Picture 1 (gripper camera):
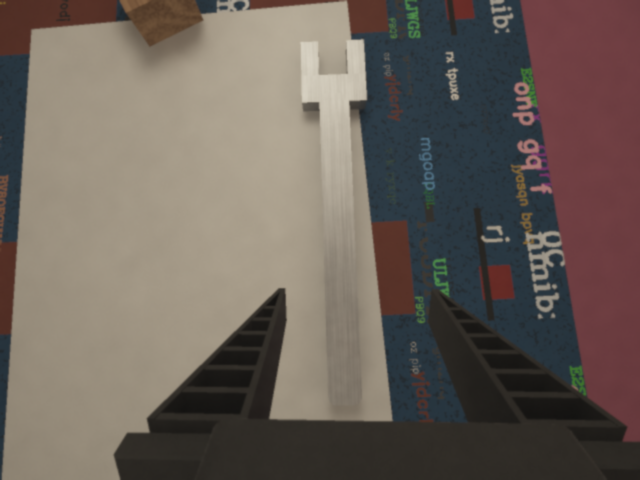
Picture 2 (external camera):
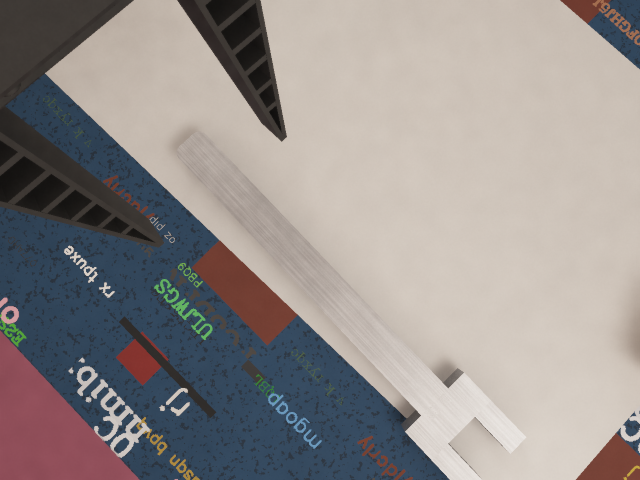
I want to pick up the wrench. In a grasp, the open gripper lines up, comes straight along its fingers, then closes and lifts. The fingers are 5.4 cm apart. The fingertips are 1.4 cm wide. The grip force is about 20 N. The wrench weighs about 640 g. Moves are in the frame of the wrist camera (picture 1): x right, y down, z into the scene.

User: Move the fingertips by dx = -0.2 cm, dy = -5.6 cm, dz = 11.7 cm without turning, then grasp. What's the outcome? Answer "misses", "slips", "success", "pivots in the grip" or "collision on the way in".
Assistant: success

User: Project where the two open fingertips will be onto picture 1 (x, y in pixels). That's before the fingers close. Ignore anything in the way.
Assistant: (298, 194) and (376, 195)

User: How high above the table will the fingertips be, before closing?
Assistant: 1.3 cm

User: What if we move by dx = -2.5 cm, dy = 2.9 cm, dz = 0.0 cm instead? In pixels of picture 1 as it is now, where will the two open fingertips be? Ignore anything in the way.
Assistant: (220, 379) and (363, 381)

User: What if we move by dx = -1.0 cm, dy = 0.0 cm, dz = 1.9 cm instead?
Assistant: (266, 296) and (391, 297)

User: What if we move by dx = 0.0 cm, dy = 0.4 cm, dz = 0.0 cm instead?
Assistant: (287, 314) and (430, 315)

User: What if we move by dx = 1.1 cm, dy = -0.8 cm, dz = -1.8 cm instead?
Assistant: (315, 289) and (481, 291)

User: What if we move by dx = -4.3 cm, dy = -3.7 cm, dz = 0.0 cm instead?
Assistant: (171, 205) and (313, 206)

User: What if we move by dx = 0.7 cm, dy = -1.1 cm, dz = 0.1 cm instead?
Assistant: (305, 275) and (447, 276)

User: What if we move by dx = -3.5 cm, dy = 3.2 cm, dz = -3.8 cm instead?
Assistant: (147, 443) and (344, 447)

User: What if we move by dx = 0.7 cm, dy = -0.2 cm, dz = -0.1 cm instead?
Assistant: (303, 299) and (448, 300)
